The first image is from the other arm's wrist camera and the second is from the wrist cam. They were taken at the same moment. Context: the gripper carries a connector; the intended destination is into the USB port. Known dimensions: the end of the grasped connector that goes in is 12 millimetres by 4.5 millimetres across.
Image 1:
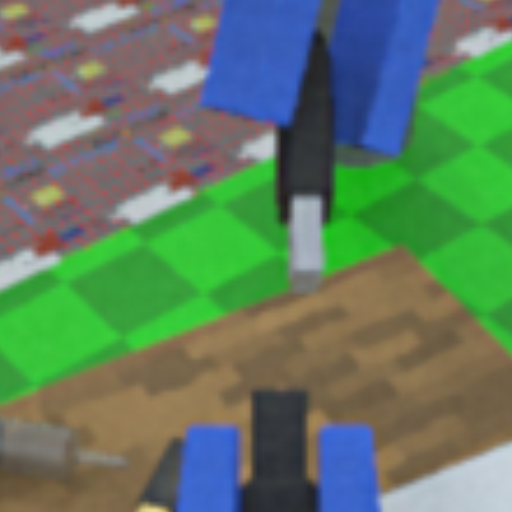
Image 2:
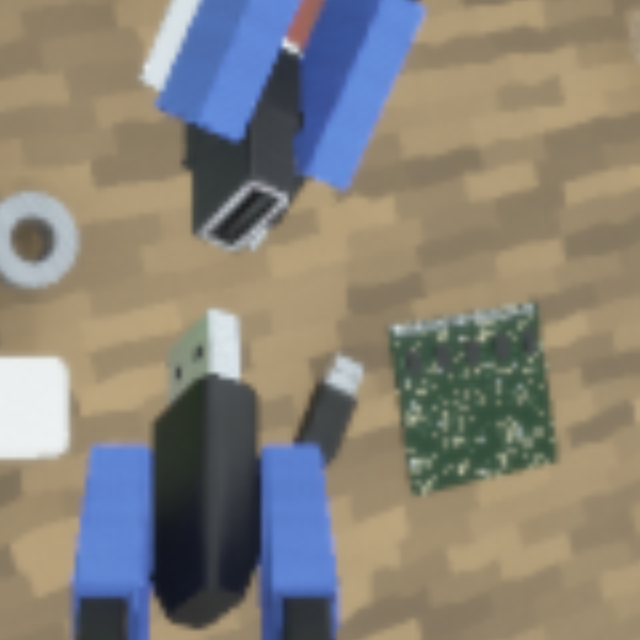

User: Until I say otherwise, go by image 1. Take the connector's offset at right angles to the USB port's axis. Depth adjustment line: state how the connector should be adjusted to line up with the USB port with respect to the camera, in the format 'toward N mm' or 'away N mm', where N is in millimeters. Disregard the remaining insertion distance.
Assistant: toward 5 mm

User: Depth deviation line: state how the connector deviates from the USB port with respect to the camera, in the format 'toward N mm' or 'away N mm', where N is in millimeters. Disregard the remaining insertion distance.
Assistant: away 5 mm

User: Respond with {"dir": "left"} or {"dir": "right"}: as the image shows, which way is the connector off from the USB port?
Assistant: {"dir": "right"}
